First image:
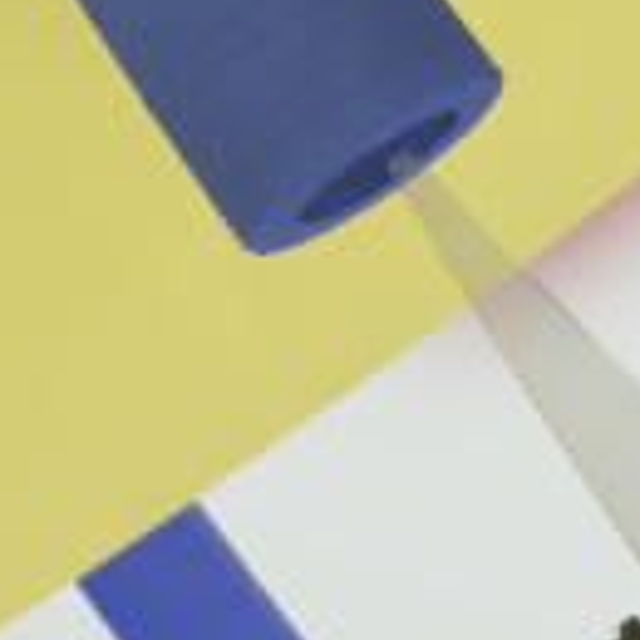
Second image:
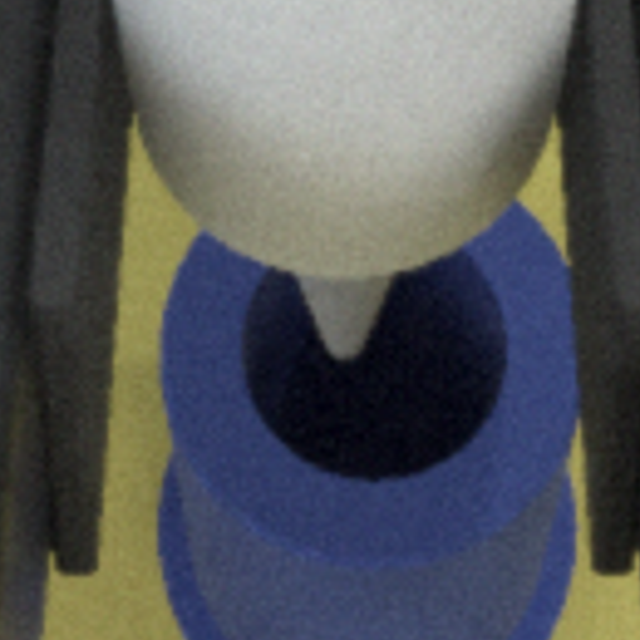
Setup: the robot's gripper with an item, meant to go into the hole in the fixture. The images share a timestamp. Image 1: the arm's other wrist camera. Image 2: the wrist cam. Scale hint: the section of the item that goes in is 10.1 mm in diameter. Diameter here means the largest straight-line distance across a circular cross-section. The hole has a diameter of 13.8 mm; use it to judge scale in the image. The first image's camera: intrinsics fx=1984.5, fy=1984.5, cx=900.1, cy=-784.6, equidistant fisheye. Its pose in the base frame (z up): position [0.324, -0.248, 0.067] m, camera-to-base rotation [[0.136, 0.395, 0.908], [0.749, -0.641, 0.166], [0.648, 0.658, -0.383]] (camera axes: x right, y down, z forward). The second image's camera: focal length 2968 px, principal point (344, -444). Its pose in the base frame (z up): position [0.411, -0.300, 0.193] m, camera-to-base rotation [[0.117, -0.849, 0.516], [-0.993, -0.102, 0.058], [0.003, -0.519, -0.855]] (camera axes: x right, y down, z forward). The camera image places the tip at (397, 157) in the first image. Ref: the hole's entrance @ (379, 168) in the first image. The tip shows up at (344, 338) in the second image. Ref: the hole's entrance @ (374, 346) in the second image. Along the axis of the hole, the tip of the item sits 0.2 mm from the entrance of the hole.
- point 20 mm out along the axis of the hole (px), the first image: (558, 398)
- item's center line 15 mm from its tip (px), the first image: (531, 329)
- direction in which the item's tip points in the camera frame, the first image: [-0.65, -0.66, 0.38]
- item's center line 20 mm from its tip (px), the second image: (344, 211)
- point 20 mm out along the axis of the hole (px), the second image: (379, 219)
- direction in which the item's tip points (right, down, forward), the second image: [0.00, 0.52, 0.86]
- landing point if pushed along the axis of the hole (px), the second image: (344, 339)
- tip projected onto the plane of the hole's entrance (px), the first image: (396, 156)
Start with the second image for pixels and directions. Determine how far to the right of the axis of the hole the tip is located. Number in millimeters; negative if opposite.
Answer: -1.5
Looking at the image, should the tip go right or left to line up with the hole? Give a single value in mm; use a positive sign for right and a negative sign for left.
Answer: 1.5
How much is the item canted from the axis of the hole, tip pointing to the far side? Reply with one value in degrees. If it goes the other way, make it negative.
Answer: 0
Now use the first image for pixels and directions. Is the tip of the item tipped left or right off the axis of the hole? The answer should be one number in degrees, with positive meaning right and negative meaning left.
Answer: 0
